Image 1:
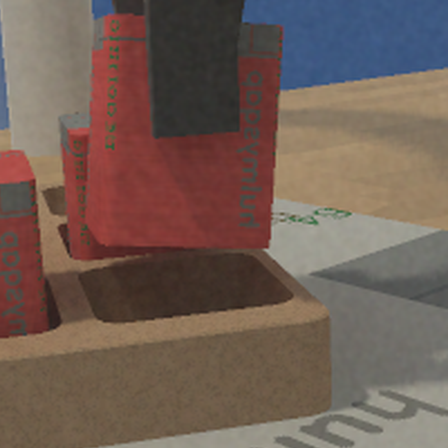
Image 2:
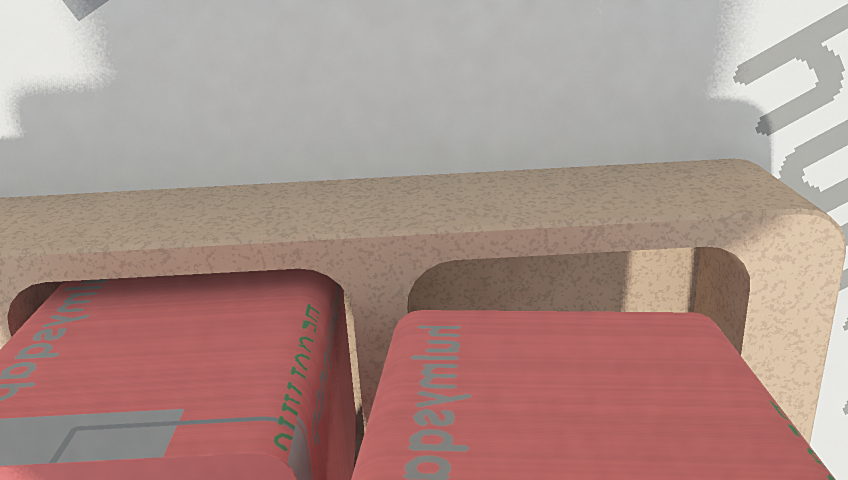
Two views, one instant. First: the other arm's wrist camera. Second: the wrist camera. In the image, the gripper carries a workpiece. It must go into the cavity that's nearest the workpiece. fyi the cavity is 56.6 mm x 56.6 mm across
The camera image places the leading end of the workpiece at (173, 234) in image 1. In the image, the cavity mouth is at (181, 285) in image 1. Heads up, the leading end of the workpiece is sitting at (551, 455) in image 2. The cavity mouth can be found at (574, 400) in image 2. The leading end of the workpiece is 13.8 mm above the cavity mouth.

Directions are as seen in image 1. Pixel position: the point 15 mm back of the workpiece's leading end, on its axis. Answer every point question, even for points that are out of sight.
(176, 184)
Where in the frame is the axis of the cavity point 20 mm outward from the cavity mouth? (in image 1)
(177, 219)
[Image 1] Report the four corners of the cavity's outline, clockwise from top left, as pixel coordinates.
(75, 270), (248, 250), (301, 301), (99, 326)
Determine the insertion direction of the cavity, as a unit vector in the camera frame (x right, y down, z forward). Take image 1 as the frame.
[0.05, 0.97, 0.24]
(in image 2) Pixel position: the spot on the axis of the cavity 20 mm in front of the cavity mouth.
(602, 478)
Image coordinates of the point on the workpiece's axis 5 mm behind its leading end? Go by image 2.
(553, 473)
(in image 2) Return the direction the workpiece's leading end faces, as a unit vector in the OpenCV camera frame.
[0.08, -0.28, 0.96]
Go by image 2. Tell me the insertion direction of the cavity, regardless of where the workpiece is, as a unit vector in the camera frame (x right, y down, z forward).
[-0.02, -0.39, 0.92]
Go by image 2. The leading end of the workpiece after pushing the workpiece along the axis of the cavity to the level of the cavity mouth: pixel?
(537, 403)
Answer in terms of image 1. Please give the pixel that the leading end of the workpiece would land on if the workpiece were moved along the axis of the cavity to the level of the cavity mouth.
(176, 278)
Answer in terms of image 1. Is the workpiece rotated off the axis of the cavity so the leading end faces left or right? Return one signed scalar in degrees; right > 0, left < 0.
-6
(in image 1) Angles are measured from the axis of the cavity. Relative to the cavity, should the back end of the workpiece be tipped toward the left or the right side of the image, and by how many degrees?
Toward the left side, 6 degrees
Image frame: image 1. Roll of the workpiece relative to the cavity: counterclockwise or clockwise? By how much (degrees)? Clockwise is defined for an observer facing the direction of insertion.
1 degree clockwise
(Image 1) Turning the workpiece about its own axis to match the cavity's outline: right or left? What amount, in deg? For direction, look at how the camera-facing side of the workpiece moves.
1 degree right
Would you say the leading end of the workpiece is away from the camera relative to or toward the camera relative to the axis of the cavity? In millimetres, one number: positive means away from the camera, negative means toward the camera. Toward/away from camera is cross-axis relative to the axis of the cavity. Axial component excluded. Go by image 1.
6.5
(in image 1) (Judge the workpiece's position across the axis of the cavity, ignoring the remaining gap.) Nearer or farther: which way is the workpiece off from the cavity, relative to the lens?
Farther
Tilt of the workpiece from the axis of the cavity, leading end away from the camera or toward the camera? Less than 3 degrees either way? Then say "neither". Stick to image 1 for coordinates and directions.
toward
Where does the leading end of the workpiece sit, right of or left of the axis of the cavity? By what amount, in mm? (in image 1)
1.4 mm left
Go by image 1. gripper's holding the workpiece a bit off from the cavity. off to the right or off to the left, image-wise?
to the left
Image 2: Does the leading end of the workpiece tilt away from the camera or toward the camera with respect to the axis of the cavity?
away
